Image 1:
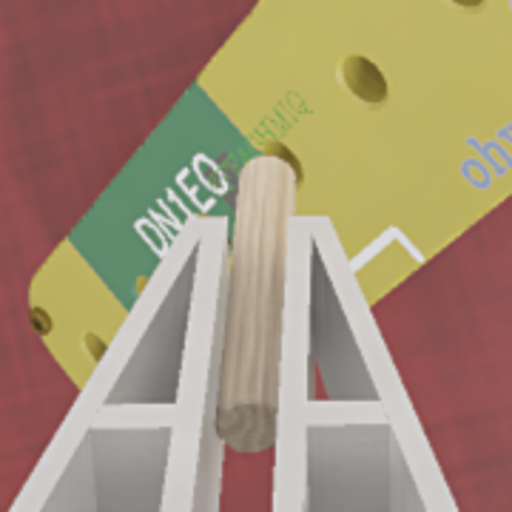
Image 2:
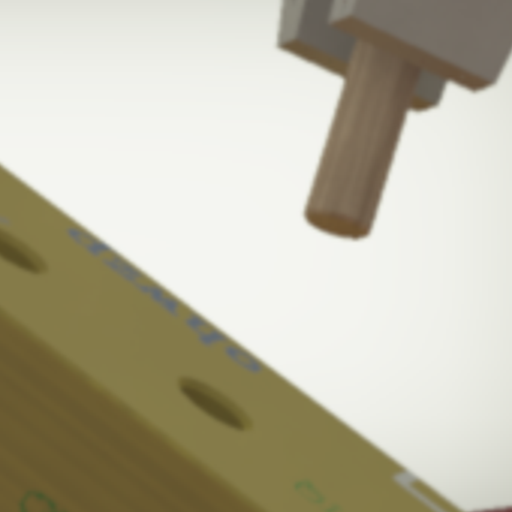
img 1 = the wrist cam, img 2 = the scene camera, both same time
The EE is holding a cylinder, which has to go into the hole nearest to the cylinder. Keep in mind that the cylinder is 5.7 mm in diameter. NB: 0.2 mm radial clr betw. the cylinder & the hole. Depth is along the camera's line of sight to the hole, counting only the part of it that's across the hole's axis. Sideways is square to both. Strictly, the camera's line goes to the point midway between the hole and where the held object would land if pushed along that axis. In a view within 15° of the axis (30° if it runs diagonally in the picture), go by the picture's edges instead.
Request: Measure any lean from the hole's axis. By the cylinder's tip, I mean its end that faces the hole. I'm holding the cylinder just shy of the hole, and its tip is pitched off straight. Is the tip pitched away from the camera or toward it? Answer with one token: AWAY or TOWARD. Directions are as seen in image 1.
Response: AWAY
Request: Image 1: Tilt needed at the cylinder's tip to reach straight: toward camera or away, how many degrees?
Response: Toward, 25°
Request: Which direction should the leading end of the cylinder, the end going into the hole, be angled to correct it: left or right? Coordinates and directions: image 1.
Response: right
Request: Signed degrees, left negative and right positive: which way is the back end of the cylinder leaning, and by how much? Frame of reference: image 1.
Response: +25°
